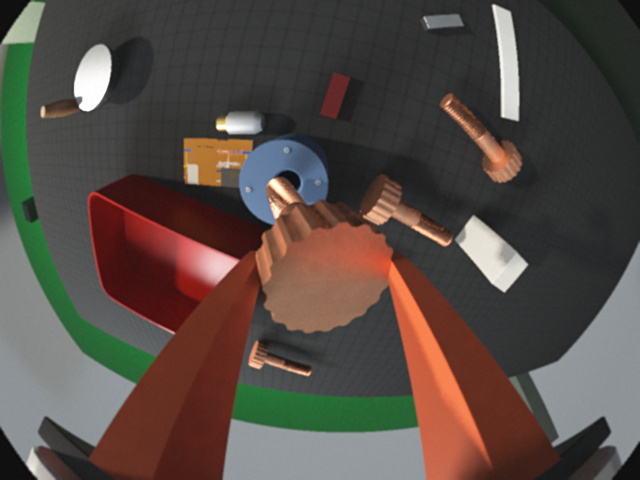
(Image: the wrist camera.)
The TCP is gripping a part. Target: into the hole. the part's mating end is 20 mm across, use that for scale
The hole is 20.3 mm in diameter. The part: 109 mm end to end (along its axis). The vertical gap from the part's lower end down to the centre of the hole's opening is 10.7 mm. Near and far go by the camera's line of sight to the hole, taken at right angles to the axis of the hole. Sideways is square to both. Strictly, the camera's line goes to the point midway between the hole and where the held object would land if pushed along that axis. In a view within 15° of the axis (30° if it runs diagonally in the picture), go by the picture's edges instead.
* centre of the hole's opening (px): [287, 183]
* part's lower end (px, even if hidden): [278, 189]
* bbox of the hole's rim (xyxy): [274, 170, 300, 195]
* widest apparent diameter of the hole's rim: 26 px
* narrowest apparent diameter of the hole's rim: 25 px
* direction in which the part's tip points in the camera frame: [-0.34, -0.47, 0.82]
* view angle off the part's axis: 20 deg
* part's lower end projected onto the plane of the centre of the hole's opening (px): [281, 185]
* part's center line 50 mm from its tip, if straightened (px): [262, 216]
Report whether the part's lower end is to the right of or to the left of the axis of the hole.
left
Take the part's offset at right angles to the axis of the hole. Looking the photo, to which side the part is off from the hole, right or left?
Left
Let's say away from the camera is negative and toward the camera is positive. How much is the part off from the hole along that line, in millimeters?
-4 mm
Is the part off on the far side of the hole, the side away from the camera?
Yes
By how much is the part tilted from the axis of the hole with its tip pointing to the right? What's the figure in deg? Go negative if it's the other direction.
-17
